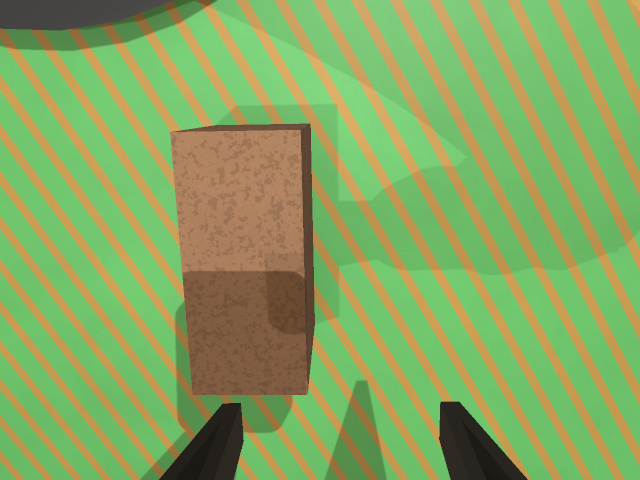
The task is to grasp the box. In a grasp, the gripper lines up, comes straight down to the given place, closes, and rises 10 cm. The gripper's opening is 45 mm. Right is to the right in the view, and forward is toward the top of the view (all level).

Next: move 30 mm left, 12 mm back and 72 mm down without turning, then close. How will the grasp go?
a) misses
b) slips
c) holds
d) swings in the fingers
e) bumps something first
c

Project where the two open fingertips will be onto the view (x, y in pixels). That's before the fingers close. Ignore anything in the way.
[197, 337] and [319, 335]

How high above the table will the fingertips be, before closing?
38 mm
